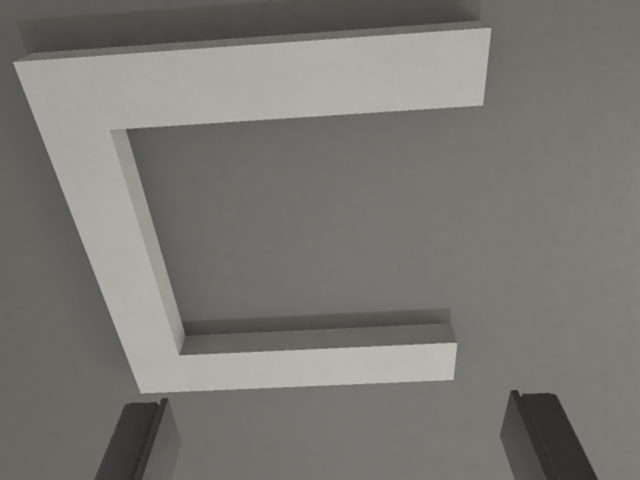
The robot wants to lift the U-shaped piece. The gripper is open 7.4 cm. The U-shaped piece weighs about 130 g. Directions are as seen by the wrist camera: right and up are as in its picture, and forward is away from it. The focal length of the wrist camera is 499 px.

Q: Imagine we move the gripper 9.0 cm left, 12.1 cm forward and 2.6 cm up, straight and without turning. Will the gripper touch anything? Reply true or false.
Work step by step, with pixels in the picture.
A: Path of the gripper's tip: (338, 416) to (137, 269)
Height above the table: 11.0 cm to -0.5 cm
After 14.7 cm, a finger hits the table at (226, 283).
Answer: true
